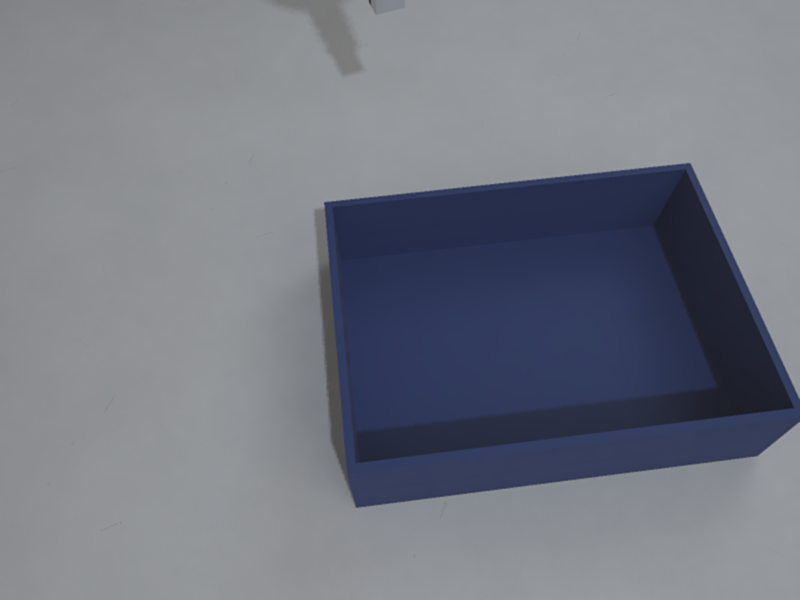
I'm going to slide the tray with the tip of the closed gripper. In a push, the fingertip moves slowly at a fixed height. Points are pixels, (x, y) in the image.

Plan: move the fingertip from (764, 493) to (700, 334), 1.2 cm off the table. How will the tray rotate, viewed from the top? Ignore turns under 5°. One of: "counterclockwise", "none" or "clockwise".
counterclockwise
